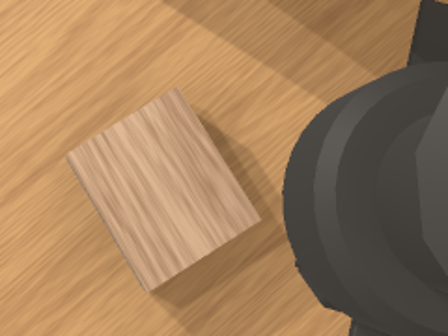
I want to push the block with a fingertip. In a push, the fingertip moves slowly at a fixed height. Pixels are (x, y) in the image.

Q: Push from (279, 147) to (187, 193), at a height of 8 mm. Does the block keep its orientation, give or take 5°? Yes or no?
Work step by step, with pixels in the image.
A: In the image, it goes mostly left.
The center of mass is at (159, 188).
The push's line passes below the center of mass.
Pushing left, below the center of mass, turns it clockwise.
Answer: No
